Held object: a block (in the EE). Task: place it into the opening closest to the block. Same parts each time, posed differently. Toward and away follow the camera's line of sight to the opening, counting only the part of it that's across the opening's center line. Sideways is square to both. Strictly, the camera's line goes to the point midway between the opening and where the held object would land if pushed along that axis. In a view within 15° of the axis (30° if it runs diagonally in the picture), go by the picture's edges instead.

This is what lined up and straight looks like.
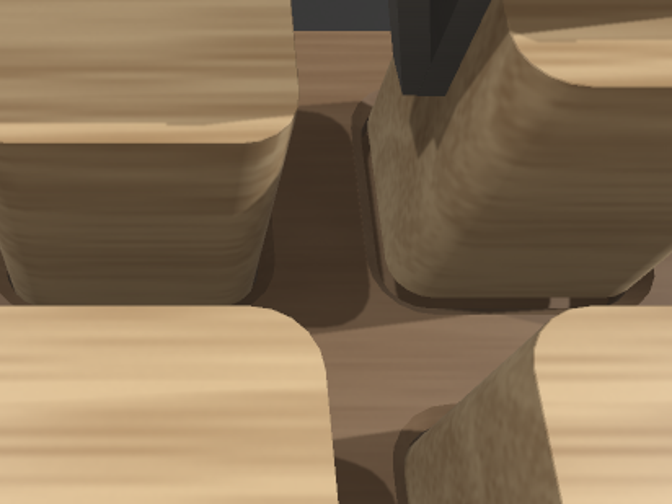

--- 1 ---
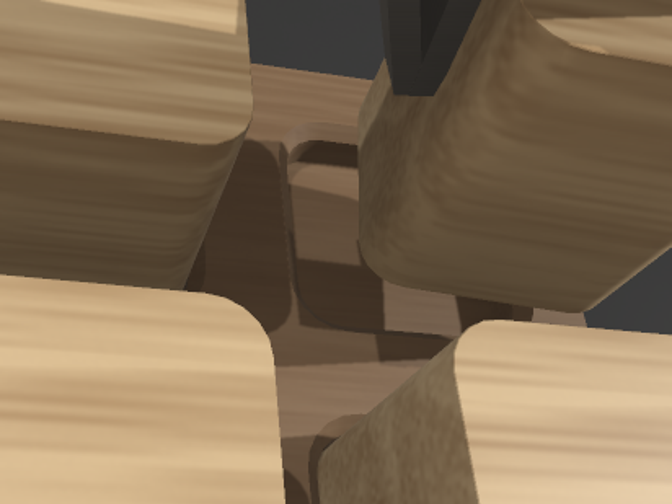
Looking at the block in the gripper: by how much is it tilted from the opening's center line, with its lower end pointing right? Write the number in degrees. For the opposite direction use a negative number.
3

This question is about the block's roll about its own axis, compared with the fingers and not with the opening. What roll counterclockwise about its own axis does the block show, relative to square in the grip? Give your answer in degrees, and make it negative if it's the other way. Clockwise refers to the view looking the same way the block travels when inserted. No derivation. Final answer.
-6

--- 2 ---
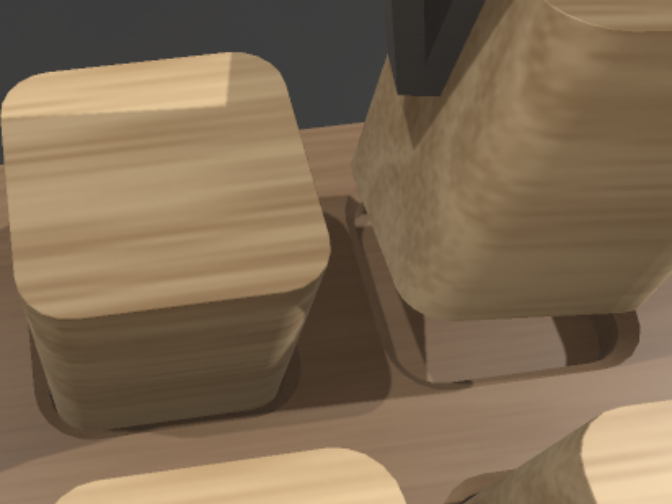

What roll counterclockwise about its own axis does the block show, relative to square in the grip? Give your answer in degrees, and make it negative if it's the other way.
6

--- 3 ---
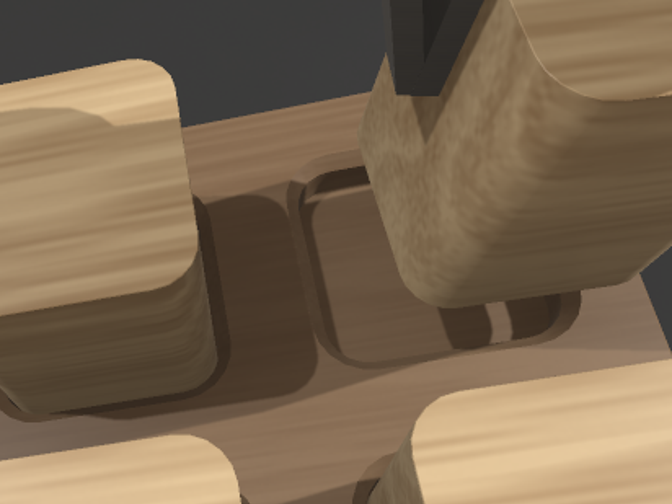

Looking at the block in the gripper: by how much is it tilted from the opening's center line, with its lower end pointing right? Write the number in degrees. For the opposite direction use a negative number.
-7

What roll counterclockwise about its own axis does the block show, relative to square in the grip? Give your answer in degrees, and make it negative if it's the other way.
9

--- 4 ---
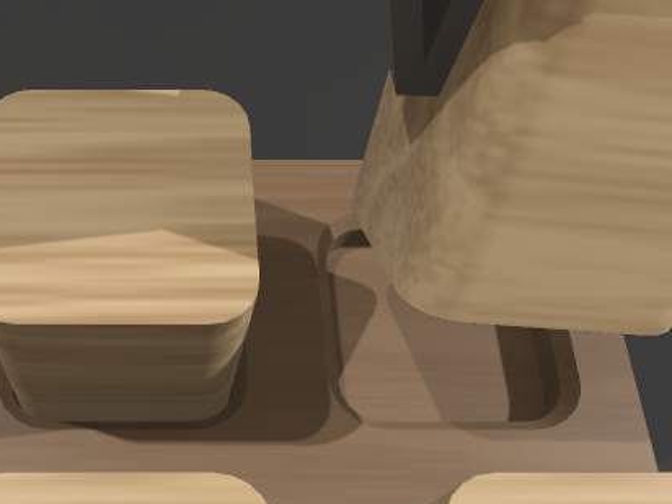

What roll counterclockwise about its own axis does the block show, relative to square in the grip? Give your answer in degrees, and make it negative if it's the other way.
2

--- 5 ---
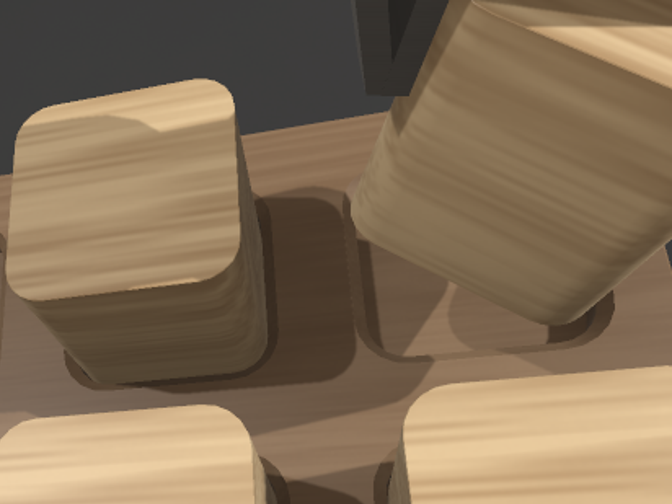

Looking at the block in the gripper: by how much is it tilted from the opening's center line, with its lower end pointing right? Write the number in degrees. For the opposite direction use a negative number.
-13

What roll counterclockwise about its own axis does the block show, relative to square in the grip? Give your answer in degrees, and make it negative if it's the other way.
-32

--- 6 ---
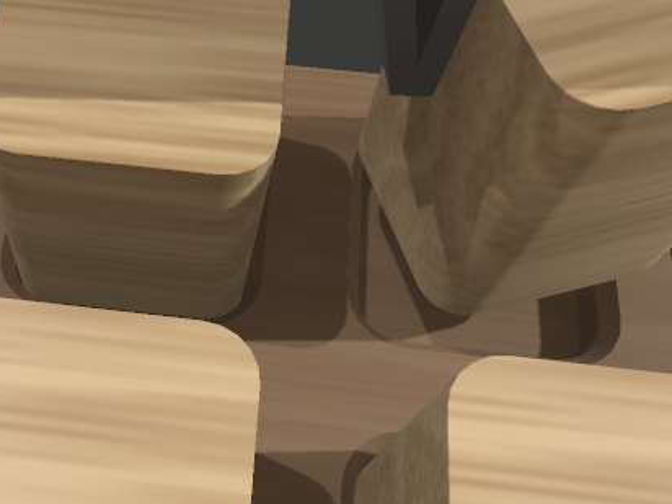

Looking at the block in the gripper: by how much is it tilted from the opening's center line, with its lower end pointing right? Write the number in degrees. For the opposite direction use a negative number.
2

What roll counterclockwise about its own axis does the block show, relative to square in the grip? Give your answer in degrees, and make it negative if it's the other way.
14

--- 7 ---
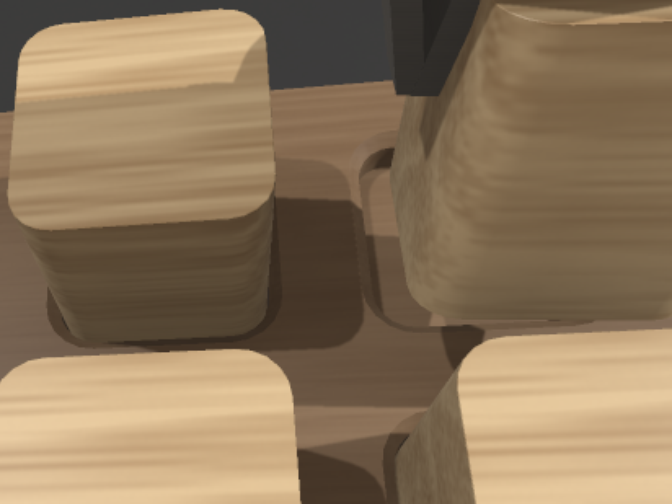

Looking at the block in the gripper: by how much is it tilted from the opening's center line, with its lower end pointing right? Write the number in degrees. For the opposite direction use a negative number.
7

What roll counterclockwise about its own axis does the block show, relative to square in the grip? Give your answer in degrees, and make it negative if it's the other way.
-5
